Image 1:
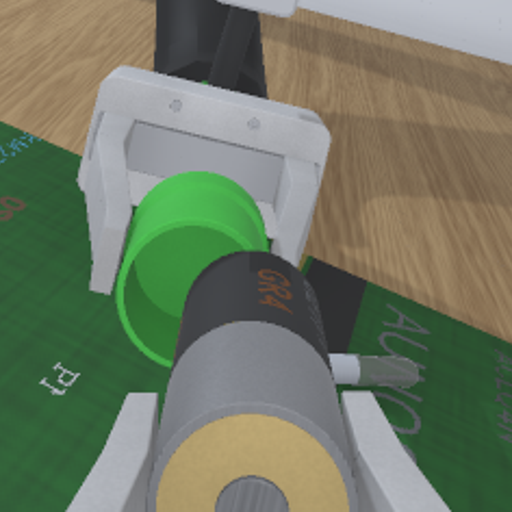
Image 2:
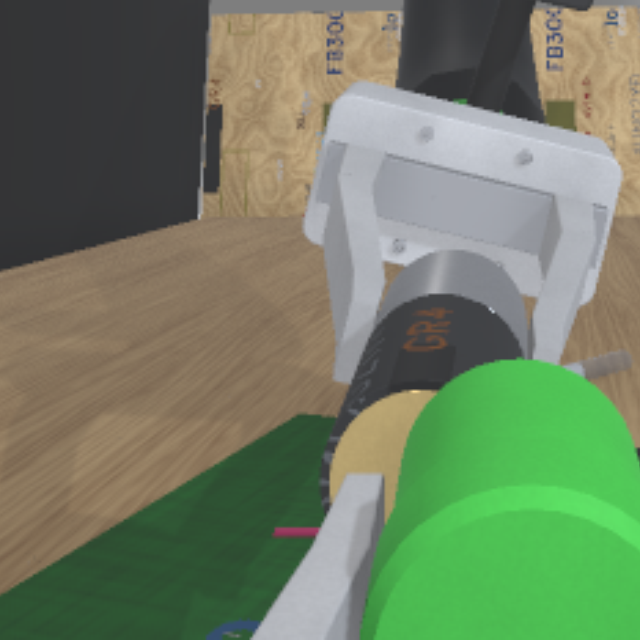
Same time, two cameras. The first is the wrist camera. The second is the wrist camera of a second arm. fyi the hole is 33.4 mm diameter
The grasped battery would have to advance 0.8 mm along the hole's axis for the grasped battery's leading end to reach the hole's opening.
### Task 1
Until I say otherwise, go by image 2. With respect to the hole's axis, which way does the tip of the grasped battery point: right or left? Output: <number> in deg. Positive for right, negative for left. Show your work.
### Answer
Tip at (423, 485)
50 mm back along its center line: (449, 343)
If it were straight, that would be at (440, 342)
The difference has a component of 9.8 px right
At about 4.7 px/mm, that's 9.8 / 4.7 = 2.1 mm
Its back end leans asin(2.1 / 50) = 2° that way, so its tip points left
So: -2
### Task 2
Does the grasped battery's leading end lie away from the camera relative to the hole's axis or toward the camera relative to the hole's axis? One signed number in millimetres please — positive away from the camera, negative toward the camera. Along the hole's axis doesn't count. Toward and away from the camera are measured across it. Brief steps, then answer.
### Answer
Image 2: tip at (423, 485), hole at (519, 476)
Image 1: tip at (251, 318), hole at (192, 295)
Let g be the gap along the axis, d the offset away from image 2's camera, and s the offset to the right in image 2
s ≈ -14.9 mm
In image 2 it looks -0.4 mm out along the axis: 0.51 g - 0.85 d - 0.08 s = -0.4
In image 1 it looks 4.0 mm out along the axis: 0.42 g + 0.9 d - 0.11 s = 4.0
Solving: g = 0.7 mm, d = 2.3 mm
So: 2.3
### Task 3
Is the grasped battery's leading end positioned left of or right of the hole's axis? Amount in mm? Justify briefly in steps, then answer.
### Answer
Tip at (423, 485), hole at (519, 476)
Gap along the axis ≈ 0.8 mm
Pushed straight in, it lands at (423, 488)
Its miss has a component of 96.1 px left
Scale that way ≈ 6.43 px/mm
Offset = 96.1 / 6.43 = 14.9 mm
So: 14.9 mm left
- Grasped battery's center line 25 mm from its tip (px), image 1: (251, 377)
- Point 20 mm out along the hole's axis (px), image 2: (515, 409)
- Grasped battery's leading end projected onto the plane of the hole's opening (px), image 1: (251, 316)
